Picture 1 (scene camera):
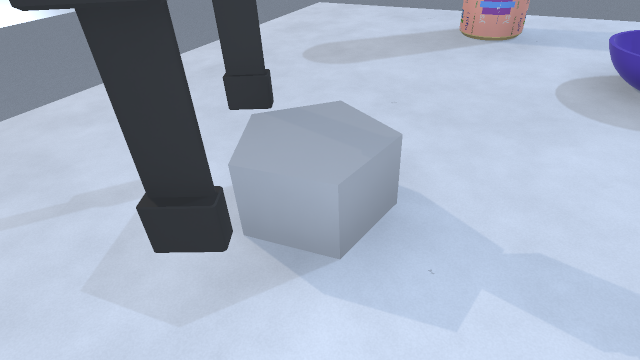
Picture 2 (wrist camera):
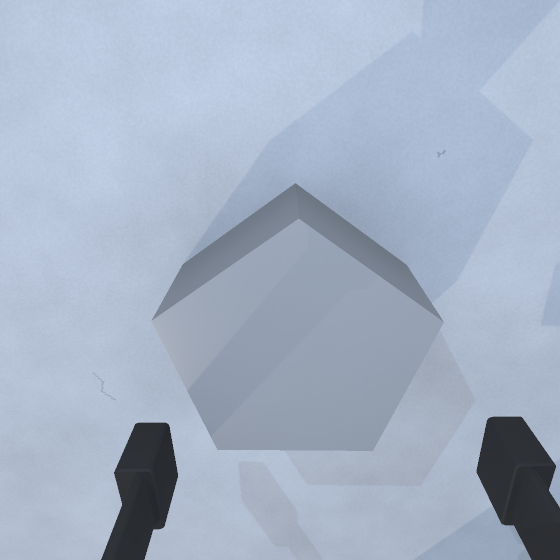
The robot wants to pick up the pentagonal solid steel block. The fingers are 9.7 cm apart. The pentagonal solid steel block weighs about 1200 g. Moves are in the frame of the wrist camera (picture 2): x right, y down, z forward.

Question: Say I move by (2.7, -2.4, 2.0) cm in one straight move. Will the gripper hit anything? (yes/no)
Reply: yes
